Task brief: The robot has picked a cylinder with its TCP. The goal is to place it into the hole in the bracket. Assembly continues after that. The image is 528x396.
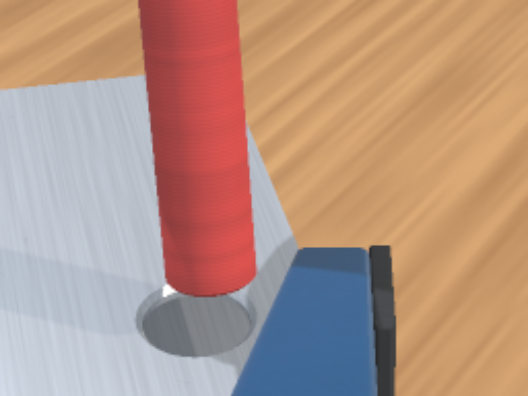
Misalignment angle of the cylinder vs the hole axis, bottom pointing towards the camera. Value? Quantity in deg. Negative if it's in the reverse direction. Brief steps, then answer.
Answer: Bottom at (211,279)
30 mm back along its center line: (192,54)
If it were straight, that would be at (208,76)
The difference has a component of 27.3 px further from the camera
At about 4.23 px/mm, that's 27.3 / 4.23 = 6.5 mm
Its top leans asin(6.5 / 30) = 13° that way, so its bottom points nearer to the camera
So: 13
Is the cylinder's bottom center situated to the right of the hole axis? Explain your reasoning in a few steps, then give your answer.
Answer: Bottom at (211,279), hole at (196,317)
Gap along the axis ≈ 7.2 mm
Pushed straight in, it lands at (212,322)
Its miss has a component of 15.7 px to the right
Scale that way ≈ 7.67 px/mm
Offset = 15.7 / 7.67 = 2.0 mm
So: yes
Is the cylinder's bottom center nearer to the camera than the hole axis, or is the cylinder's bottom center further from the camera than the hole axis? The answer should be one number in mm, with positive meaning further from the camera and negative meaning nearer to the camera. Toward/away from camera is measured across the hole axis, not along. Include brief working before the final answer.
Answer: Bottom at (211,279), hole at (196,317)
Gap along the axis ≈ 7.2 mm
Pushed straight in, it lands at (212,322)
Its miss has a component of 5.5 px nearer to the camera
Scale that way ≈ 4.88 px/mm
Offset = 5.5 / 4.88 = 1.1 mm
So: -1.1
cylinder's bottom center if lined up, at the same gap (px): (195,274)
